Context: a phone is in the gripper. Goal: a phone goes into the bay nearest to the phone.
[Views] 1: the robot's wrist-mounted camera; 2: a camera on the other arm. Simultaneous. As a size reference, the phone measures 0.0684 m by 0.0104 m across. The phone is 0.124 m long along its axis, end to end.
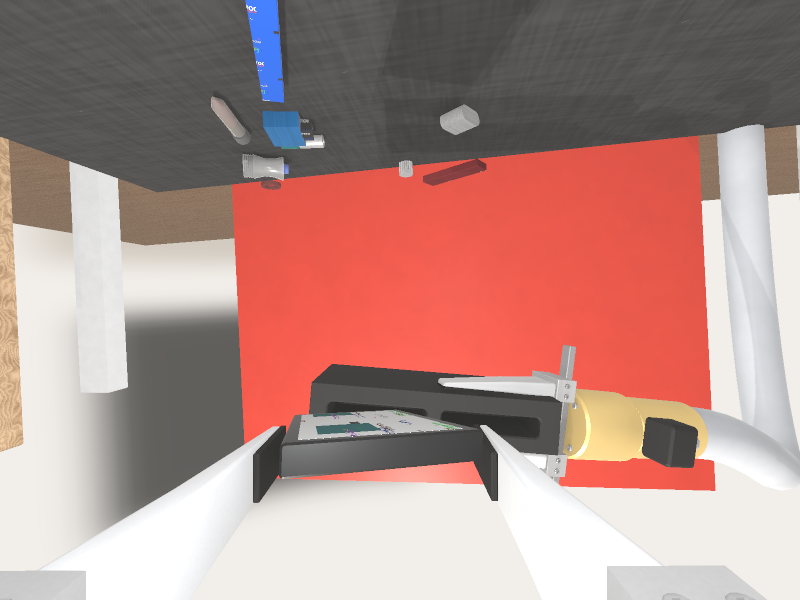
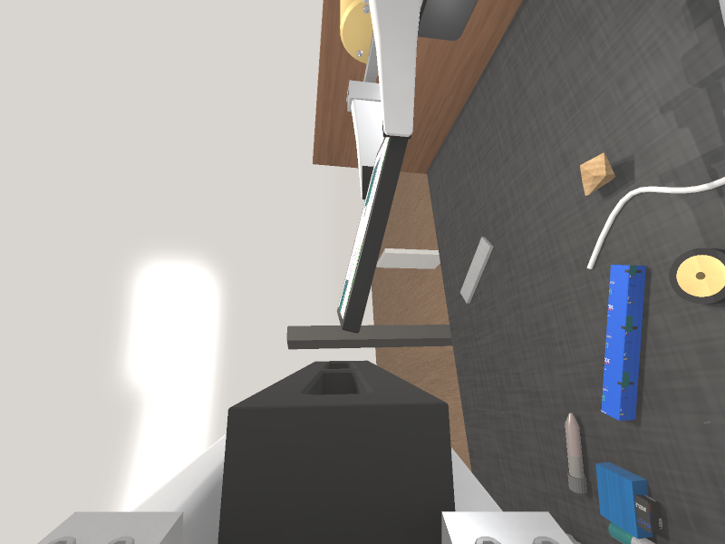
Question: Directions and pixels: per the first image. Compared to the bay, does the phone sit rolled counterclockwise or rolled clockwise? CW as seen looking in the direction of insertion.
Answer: counterclockwise
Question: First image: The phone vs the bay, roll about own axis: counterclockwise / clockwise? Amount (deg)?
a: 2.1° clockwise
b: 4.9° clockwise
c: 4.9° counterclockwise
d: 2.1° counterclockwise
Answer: c
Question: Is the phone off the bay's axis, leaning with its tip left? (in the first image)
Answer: yes
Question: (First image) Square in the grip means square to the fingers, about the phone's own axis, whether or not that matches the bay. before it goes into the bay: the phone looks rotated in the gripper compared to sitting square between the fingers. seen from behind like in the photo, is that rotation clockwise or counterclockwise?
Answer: counterclockwise
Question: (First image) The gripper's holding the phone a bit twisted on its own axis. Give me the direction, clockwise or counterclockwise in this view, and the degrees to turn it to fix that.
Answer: Clockwise, 1.7°
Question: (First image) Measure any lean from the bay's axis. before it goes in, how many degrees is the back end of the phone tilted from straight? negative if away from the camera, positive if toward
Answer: +16.9°
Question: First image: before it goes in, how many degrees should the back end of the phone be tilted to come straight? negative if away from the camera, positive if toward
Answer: -16.9°
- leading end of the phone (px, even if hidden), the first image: (347, 420)
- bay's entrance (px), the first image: (376, 415)
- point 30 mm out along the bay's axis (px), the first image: (373, 430)
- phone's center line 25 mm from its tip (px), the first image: (352, 423)
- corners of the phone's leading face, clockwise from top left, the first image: (294, 416), (396, 410), (397, 424), (294, 430)
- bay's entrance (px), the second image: (340, 364)
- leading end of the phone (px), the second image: (346, 321)
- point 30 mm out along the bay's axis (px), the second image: (340, 312)
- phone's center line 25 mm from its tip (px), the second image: (355, 284)
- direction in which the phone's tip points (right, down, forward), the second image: [-0.25, 0.97, -0.01]
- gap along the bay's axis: 26.2 mm
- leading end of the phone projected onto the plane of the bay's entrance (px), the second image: (346, 362)
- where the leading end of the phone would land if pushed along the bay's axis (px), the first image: (352, 408)
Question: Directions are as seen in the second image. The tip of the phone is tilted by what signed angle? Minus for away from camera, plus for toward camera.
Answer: -13.3°
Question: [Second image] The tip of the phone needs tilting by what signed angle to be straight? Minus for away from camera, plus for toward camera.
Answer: +13.3°
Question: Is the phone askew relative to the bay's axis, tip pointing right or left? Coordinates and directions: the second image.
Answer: left
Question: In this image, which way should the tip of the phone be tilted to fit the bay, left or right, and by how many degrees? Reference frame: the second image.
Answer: Right, 14.1 degrees
